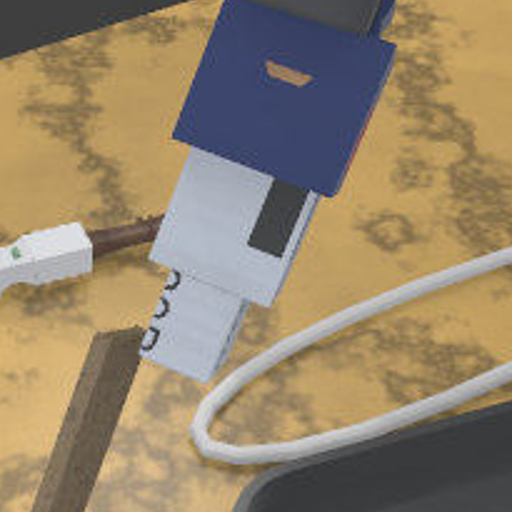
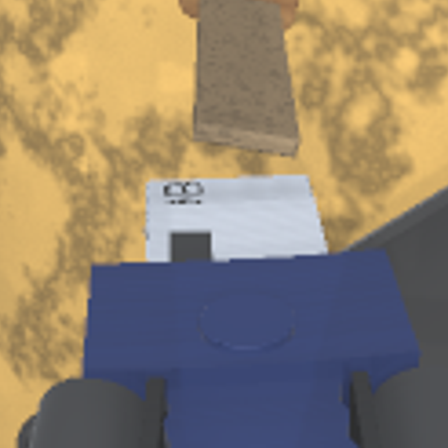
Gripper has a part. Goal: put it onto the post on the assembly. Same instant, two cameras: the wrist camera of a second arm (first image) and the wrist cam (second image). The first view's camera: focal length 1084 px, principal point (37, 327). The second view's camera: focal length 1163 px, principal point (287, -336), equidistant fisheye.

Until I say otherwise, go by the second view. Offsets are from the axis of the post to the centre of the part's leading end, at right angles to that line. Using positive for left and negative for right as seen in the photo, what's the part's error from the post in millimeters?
+3 mm
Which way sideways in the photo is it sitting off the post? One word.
left
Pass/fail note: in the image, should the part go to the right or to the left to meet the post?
To the right
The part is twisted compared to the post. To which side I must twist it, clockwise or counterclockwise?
Clockwise
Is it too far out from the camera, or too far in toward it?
Too far out from the camera, 10 mm.
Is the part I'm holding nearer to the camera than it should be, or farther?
It's farther than it should be.
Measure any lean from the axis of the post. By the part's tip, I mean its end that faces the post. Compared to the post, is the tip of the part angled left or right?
Left.
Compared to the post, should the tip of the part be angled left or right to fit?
Right.
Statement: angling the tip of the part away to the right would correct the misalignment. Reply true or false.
true
